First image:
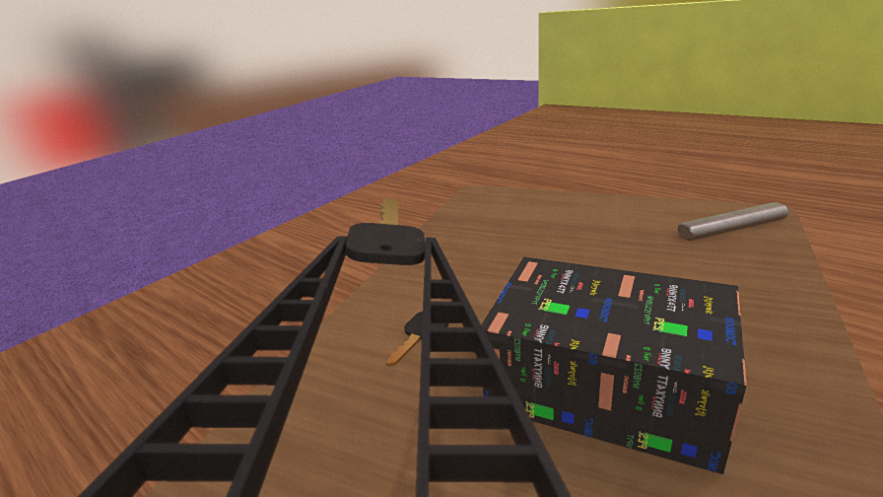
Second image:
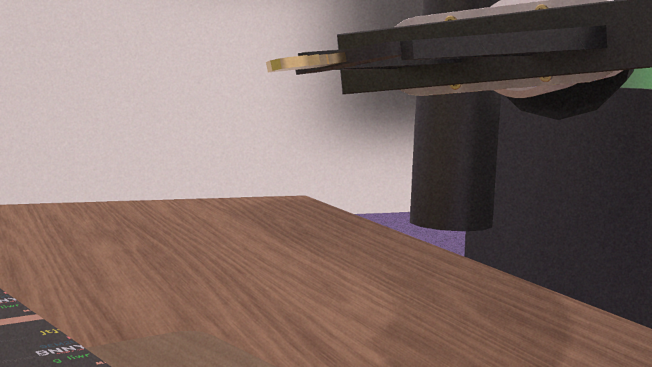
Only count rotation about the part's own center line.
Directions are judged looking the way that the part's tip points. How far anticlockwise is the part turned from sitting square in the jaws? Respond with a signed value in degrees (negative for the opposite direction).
-5
